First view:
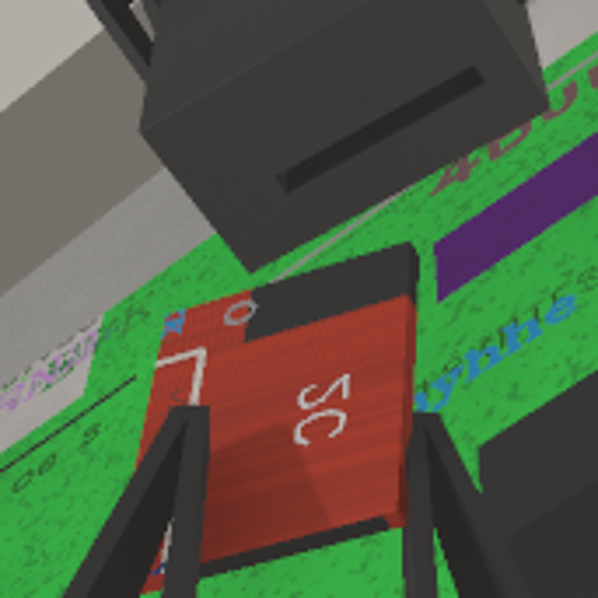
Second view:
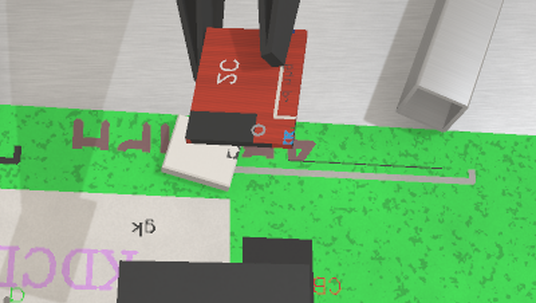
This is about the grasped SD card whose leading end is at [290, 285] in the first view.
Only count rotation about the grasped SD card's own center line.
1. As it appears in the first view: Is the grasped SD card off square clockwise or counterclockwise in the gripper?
counterclockwise
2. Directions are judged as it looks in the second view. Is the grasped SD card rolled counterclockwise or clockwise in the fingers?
clockwise
